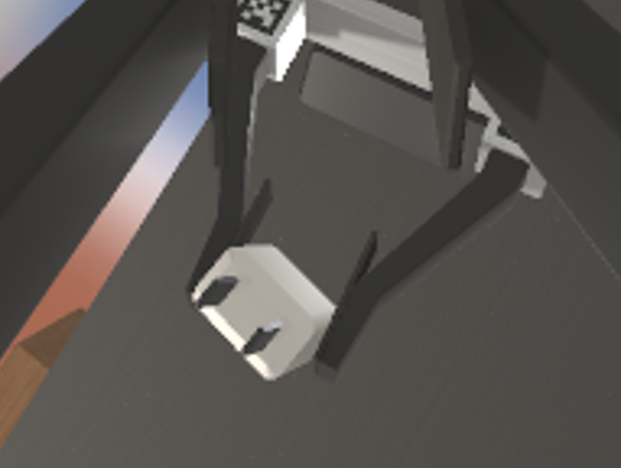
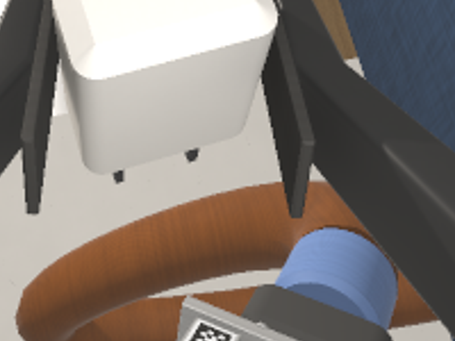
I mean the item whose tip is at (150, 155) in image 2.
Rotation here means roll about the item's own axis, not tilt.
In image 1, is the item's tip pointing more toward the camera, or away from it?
toward
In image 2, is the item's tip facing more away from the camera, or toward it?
away
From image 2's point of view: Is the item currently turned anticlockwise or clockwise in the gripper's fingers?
anticlockwise
